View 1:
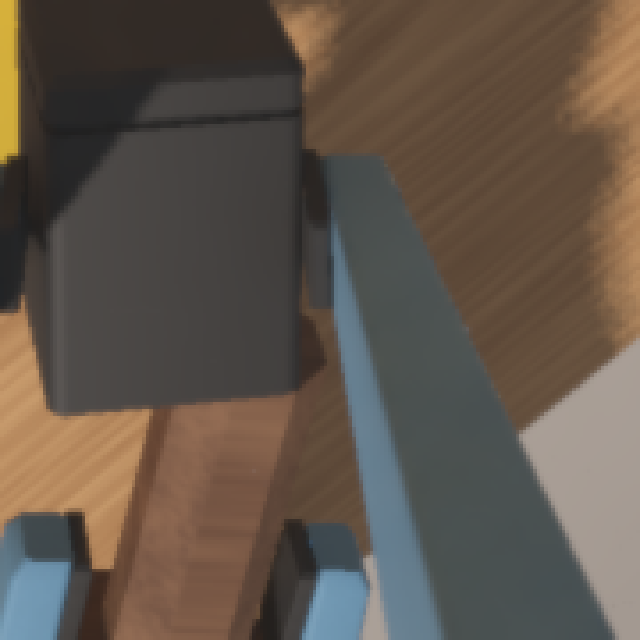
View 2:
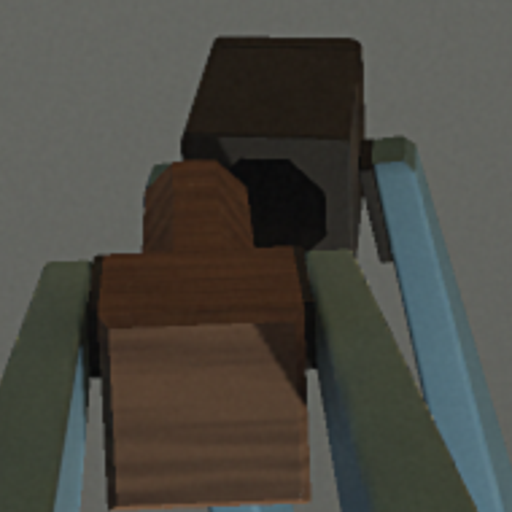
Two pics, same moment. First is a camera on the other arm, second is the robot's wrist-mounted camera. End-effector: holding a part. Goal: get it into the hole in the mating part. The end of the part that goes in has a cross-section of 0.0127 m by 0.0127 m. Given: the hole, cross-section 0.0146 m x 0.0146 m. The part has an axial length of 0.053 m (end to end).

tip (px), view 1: (251,338)
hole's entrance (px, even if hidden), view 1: (154,335)
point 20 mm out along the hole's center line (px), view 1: (155,538)
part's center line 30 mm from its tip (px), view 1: (182,595)
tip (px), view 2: (196,210)
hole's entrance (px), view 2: (267,212)
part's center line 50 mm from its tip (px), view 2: (204,400)
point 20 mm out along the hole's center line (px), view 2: (248,303)
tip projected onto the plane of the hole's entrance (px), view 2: (198,203)
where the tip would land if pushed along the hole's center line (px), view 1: (251,321)

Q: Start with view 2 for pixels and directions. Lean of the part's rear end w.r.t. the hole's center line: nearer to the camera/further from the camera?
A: nearer

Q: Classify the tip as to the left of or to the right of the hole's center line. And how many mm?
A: left, 9 mm

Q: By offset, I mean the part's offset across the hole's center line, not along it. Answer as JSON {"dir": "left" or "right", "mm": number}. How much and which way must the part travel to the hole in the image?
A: {"dir": "right", "mm": 9}

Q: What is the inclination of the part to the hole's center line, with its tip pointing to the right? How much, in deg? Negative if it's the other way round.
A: -7

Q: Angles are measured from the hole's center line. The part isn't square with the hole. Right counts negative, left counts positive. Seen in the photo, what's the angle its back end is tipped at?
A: -7°

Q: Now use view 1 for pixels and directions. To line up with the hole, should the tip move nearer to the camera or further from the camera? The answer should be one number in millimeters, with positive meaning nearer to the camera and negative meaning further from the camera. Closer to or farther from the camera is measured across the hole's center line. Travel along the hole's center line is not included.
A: 3

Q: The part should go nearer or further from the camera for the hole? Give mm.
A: Nearer, 3 mm.
